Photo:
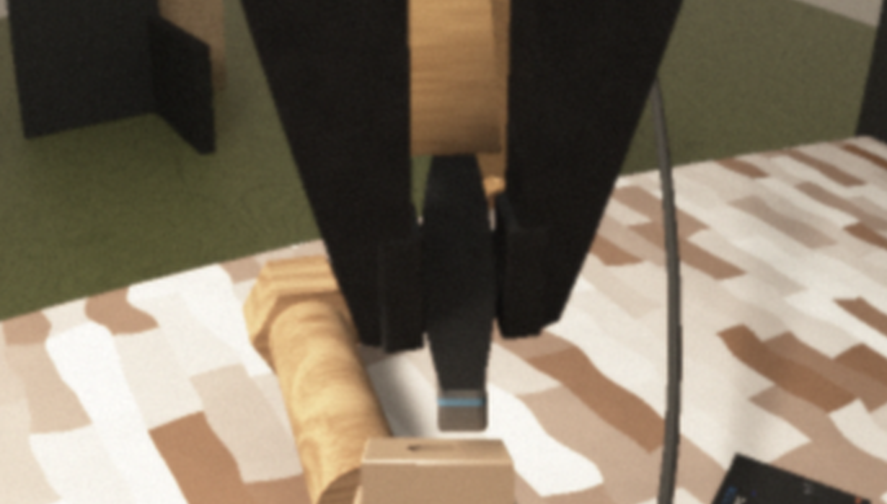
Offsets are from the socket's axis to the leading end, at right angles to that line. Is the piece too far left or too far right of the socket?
right
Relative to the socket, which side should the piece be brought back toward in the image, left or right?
Left
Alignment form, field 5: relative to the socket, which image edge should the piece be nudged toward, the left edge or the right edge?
Left edge
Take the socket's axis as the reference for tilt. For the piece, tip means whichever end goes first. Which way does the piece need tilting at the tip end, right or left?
Left
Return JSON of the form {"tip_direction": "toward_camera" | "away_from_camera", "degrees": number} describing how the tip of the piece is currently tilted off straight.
{"tip_direction": "away_from_camera", "degrees": 11}
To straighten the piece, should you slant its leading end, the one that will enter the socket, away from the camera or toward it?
toward
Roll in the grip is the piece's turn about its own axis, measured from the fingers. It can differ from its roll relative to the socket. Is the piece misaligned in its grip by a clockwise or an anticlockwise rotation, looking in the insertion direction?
Clockwise
